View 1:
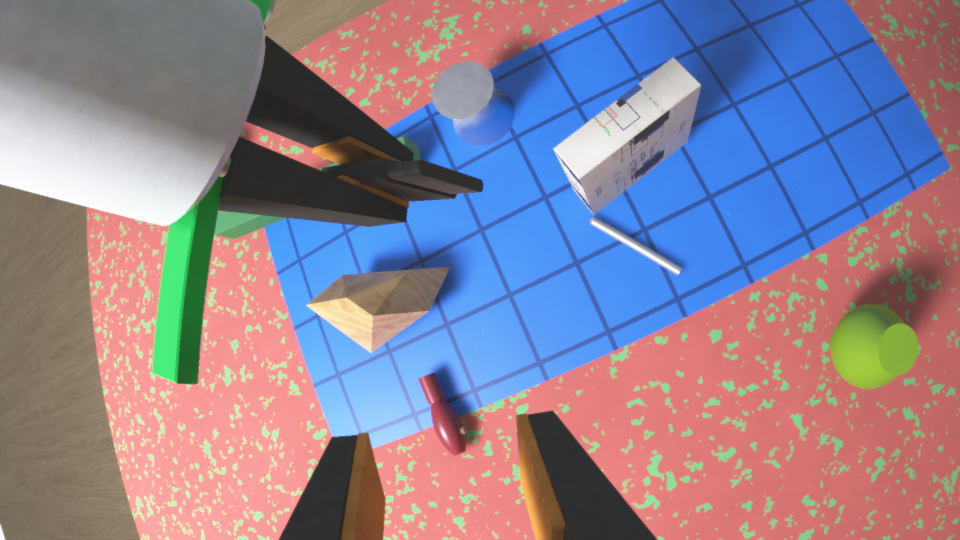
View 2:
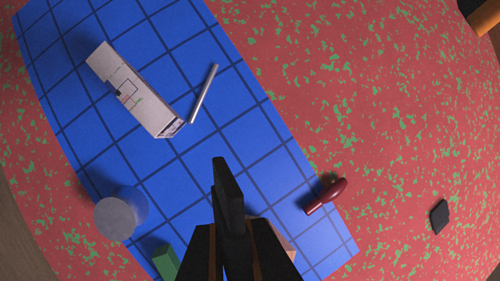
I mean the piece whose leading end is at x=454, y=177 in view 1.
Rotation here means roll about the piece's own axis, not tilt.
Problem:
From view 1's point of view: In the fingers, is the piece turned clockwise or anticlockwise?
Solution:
Anticlockwise

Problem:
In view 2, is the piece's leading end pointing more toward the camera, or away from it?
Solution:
Toward
